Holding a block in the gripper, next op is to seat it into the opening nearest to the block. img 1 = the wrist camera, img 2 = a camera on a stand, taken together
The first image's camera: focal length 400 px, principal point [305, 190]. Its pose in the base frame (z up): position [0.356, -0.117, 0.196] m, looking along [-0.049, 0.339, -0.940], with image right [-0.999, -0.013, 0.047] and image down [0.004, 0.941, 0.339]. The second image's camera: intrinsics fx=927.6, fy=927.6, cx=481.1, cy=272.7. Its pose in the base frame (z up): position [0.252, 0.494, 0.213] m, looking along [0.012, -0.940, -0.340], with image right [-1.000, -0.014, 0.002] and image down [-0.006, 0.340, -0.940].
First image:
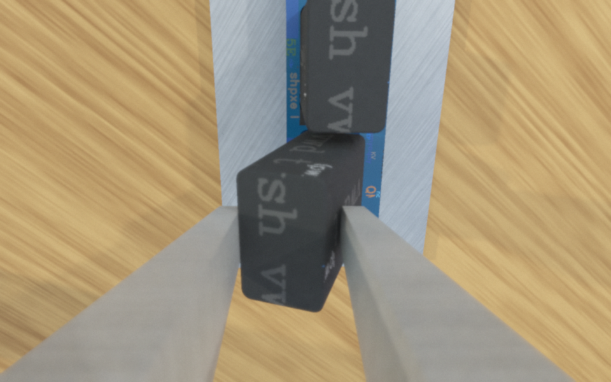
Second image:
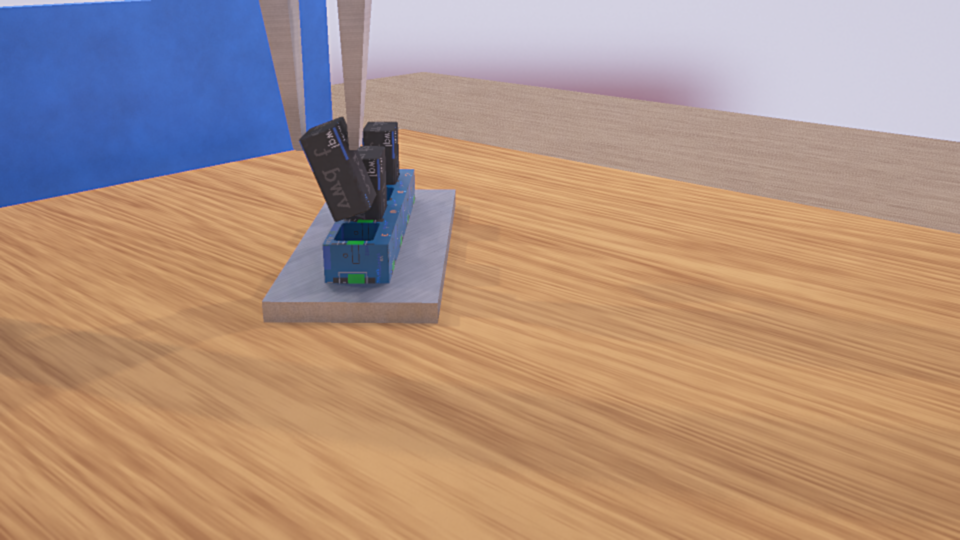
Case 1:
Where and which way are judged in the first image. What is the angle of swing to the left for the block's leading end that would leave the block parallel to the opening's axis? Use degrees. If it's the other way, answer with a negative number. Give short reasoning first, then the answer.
Leading end at [331, 181]
50 mm back along its center line: [285, 237]
If it were straight, that would be at [352, 242]
The difference has a component of 61.7 px to the left
At about 3.76 px/mm, that's 61.7 / 3.76 = 16.4 mm
Its back end leans asin(16.4 / 50) = 19° that way, so its leading end points to the right
Answer: 19
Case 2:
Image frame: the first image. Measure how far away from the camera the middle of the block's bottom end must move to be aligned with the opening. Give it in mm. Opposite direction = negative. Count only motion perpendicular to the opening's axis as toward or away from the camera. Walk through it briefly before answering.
The first image: leading end at [331, 181], opening at [328, 176]
The second image: leading end at [356, 208], opening at [357, 231]
Let g be the gap along the axis, d the offset away from the first image's camera, and s the offset to the right in the first image
s ≈ 0.4 mm
In the first image it looks 2.3 mm out along the axis: 0.32 g + 0.95 d = 2.3
In the second image it looks 14.6 mm out along the axis: 0.96 g - 0.29 d + 0.06 s = 14.6
Solving: g = 14.4 mm, d = -2.4 mm
Answer: 2.4
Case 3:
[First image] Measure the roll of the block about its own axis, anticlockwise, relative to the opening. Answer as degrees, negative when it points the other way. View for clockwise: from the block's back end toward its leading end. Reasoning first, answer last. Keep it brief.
Across its leading end, its midline runs from [303, 178] to [361, 185]
Matched to the opening, that would run from [303, 178] to [361, 185]
So it's rolled about 0°
Answer: 0
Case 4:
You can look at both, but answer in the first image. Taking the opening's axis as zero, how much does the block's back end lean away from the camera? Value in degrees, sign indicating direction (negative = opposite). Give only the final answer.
-7
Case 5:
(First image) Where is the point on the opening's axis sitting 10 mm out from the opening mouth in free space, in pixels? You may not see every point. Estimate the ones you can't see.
[331, 184]
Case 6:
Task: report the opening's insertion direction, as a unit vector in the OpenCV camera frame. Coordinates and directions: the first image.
[-0.05, -0.34, 0.94]
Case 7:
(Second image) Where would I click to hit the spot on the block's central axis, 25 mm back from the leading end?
[340, 171]
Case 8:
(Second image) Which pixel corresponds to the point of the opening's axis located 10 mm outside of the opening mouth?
[356, 216]
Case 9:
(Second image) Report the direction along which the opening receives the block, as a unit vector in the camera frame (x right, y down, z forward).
[0.00, 0.94, 0.34]
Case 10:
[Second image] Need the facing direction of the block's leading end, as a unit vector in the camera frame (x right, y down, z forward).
[0.35, 0.88, 0.31]
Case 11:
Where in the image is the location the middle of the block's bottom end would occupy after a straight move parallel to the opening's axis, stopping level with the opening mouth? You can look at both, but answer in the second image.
[357, 230]
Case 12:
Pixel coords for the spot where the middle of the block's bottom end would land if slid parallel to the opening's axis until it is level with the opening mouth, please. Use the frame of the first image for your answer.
[327, 170]
